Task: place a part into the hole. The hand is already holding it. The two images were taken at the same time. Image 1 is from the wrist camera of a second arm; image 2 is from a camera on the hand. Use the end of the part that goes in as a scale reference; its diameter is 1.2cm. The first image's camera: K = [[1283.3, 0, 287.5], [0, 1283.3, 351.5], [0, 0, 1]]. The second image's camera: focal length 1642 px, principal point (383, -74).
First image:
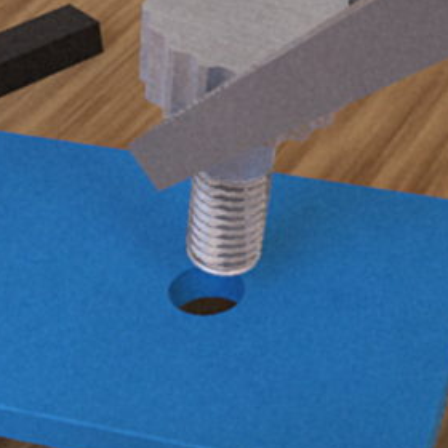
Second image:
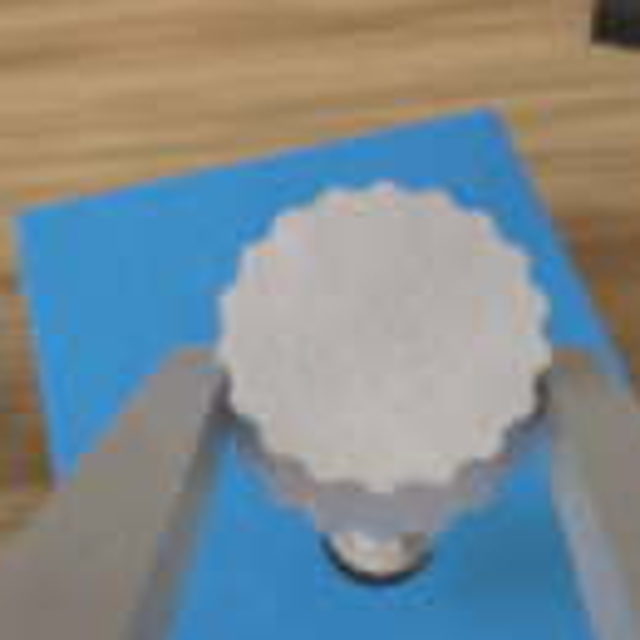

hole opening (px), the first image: (206, 290)
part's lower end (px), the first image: (223, 251)
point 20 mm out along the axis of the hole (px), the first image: (198, 189)
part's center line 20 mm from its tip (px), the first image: (235, 153)
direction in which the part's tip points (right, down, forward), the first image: [-0.12, 0.66, 0.74]
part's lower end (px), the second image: (383, 518)
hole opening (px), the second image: (378, 534)
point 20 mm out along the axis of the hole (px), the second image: (378, 431)
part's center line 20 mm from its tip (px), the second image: (383, 442)
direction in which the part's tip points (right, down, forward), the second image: [0.00, 0.65, 0.76]
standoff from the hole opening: 9.2 mm
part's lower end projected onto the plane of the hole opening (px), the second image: (383, 563)
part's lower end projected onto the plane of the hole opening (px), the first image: (226, 295)

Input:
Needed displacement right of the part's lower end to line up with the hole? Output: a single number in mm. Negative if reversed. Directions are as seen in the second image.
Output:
-0.5

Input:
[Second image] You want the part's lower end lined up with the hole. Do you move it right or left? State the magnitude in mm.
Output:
0.5 mm left

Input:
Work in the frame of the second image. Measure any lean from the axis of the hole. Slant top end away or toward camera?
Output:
away

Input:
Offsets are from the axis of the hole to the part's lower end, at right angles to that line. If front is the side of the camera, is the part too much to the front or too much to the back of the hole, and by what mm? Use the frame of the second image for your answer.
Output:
Too much to the front, 3.6 mm.

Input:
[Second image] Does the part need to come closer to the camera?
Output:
No.
